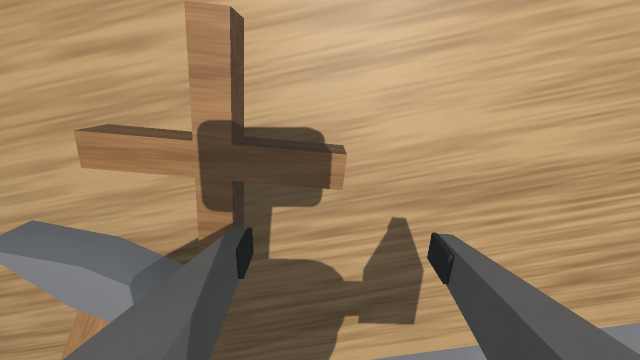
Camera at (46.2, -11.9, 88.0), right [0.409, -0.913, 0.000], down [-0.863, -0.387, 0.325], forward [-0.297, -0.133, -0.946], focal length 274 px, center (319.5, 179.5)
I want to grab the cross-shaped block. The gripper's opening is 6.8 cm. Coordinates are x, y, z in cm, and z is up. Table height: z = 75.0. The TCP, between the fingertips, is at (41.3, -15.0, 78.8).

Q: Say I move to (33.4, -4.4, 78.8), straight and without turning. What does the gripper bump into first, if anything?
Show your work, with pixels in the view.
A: Path of the gripper's tip: (341, 242) to (32, 302)
Height above the table: 3.8 cm to 3.8 cm
Nothing is in the way.
Answer: Nothing

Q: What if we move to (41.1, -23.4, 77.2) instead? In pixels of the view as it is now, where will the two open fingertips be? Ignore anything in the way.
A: (424, 288) and (563, 292)
